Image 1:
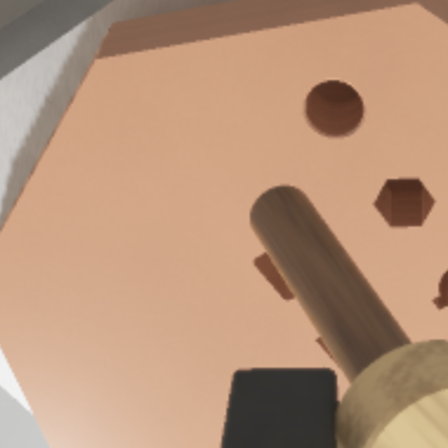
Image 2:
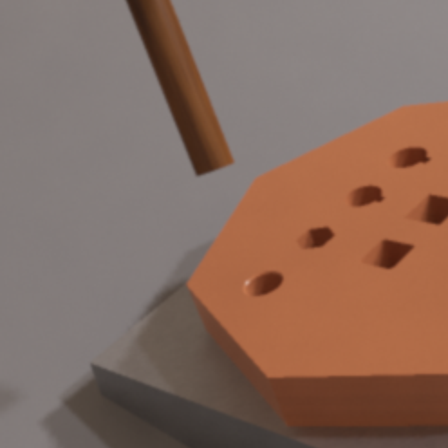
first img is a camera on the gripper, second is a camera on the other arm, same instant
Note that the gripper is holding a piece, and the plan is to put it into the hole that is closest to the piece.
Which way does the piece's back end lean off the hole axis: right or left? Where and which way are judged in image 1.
Right
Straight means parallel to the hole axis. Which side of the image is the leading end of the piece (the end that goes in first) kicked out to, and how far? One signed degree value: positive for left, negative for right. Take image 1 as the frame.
22°
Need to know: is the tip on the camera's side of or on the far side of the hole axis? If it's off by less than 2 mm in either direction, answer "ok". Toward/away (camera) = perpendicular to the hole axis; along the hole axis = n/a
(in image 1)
ok
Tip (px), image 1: (280, 214)
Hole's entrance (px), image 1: (334, 109)
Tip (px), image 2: (215, 169)
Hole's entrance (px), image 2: (263, 283)
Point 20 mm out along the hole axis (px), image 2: (233, 206)
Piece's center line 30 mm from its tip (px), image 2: (156, 21)
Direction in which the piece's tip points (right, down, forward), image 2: [0.33, 0.92, 0.21]
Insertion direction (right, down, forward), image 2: [0.22, 0.79, 0.57]
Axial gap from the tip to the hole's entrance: 32 mm
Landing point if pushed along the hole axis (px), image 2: (264, 296)
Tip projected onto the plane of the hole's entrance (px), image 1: (297, 102)
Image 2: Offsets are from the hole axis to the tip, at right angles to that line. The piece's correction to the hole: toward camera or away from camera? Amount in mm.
Away from camera, 5 mm.
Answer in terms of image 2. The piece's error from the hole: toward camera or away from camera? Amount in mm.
Toward camera, 5 mm.
